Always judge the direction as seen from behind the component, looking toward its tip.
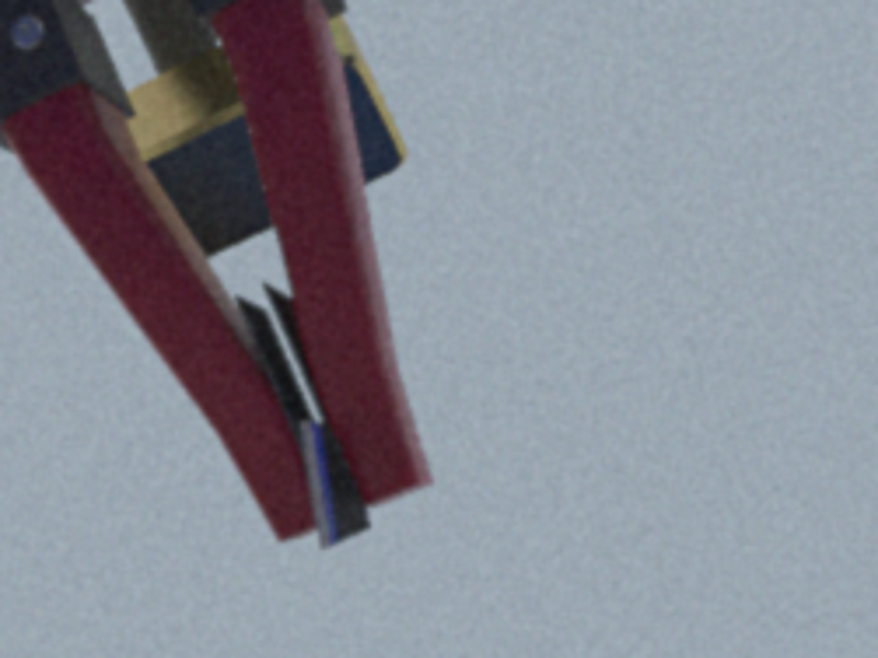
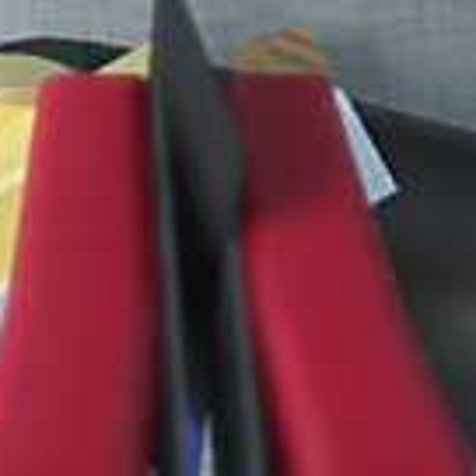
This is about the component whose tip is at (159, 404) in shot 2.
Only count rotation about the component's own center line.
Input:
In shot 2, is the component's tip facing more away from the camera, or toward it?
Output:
Away
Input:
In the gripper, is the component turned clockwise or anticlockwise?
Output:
Anticlockwise
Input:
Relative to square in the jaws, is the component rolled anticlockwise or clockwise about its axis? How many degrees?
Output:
Anticlockwise, 15°
